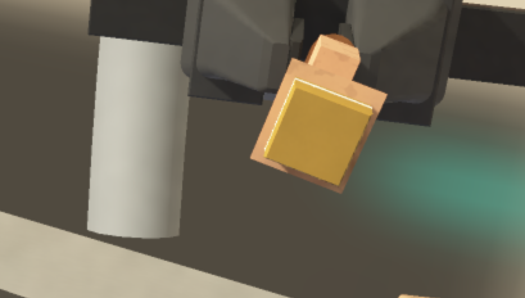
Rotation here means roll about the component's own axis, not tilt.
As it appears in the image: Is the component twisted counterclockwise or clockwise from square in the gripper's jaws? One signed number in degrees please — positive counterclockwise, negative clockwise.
-14.3
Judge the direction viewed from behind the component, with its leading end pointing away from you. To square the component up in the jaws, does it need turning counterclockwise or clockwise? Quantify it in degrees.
14.3° clockwise
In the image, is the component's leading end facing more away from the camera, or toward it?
toward
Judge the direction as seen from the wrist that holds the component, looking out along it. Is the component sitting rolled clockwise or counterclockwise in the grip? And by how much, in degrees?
14.3° counterclockwise
